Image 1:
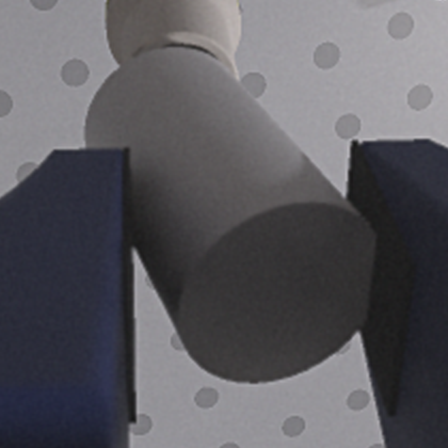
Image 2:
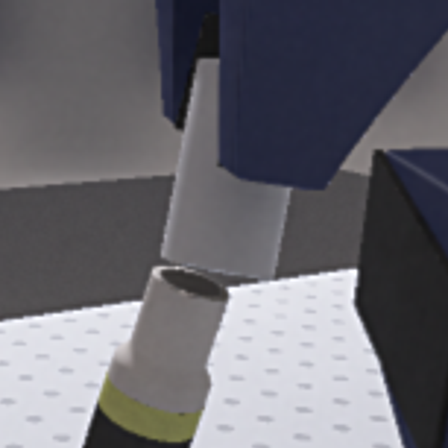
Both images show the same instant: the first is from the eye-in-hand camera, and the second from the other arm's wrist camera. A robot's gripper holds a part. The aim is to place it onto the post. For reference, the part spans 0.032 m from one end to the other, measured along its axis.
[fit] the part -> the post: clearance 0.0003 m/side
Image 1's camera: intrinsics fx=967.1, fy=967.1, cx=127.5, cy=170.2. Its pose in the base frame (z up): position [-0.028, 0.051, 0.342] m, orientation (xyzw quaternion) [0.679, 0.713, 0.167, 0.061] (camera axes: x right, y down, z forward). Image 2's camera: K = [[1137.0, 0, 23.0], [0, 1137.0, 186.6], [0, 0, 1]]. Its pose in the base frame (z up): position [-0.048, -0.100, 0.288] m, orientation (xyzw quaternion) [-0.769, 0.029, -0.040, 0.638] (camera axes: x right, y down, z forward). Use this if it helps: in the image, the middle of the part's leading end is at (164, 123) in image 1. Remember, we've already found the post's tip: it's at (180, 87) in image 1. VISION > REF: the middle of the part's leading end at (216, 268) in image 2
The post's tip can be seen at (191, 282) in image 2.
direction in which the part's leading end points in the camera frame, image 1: [-0.27, -0.48, 0.83]
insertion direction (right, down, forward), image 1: [0.00, -0.53, 0.85]

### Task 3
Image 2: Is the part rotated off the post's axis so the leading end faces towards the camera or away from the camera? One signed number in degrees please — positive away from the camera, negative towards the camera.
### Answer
-13

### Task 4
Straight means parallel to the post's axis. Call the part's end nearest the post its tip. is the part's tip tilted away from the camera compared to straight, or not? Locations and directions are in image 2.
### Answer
no
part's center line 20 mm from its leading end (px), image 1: (230, 220)
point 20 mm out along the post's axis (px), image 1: (190, 186)
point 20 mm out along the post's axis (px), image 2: (231, 165)
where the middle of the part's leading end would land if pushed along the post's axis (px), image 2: (209, 289)

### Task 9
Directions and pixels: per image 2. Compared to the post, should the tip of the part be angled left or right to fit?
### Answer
Left.

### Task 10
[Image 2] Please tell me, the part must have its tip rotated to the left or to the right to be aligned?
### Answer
To the left.

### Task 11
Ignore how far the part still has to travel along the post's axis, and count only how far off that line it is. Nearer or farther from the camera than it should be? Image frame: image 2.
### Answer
nearer
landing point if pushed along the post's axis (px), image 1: (163, 107)
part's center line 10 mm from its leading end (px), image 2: (228, 206)

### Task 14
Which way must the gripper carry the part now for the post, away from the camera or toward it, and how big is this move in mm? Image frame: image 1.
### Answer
Toward the camera, 2.2 mm.

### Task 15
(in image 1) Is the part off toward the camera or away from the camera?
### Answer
away from the camera
